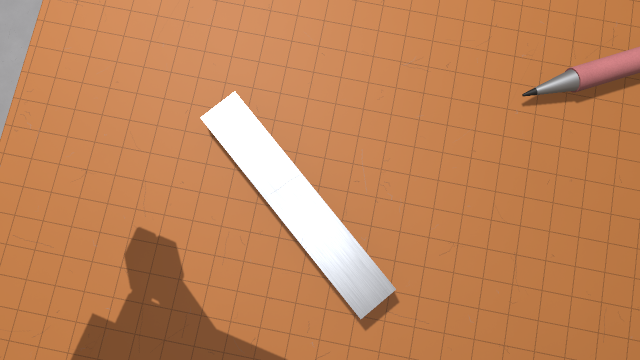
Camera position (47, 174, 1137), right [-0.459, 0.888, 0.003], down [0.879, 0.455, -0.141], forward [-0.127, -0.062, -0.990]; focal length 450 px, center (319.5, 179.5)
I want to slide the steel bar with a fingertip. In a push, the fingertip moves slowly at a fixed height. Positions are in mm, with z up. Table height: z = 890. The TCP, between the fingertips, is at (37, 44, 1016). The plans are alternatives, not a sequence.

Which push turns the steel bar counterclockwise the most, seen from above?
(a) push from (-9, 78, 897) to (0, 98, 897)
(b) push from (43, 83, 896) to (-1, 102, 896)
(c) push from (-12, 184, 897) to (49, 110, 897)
(c)

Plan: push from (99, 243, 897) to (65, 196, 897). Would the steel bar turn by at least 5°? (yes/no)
no

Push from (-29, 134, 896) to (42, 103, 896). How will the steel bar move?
It slides, and turns counterclockwise by about 35° (seen from above).

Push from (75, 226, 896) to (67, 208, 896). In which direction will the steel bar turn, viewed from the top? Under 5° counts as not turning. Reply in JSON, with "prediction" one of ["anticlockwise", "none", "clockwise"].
{"prediction": "none"}

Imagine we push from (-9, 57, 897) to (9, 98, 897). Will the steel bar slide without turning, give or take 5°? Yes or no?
Yes

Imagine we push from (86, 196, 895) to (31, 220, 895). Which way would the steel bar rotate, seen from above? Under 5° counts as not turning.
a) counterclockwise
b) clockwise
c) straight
a

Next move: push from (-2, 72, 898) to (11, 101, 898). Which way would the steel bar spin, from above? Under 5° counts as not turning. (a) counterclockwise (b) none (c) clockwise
b

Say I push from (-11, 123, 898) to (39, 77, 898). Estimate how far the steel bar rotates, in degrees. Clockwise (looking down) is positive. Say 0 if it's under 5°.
-32

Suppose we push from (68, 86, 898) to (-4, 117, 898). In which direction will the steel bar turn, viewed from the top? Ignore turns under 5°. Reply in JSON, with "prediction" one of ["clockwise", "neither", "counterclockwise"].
{"prediction": "clockwise"}

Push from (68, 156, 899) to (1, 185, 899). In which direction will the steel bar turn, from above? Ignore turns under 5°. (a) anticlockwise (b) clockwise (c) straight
a

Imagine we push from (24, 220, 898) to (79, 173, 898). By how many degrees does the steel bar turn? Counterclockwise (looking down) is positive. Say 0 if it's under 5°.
-40
